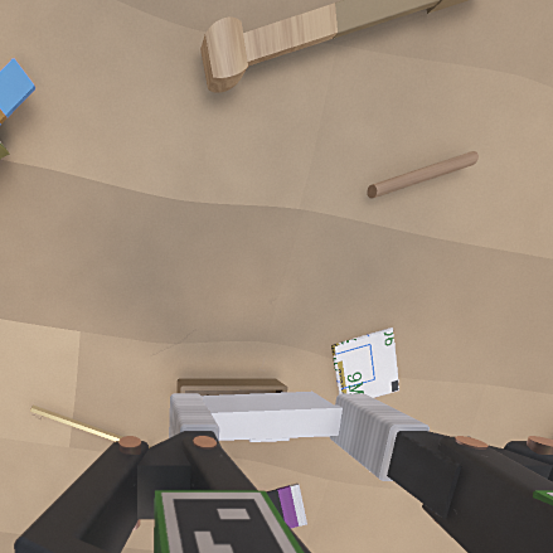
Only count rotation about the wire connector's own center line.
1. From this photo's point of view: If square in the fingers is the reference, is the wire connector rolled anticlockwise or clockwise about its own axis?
Anticlockwise

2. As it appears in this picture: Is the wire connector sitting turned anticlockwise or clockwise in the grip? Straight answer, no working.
Anticlockwise

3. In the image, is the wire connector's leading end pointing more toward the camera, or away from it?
Away

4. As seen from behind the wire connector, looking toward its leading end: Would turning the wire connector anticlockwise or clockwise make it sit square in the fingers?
Clockwise
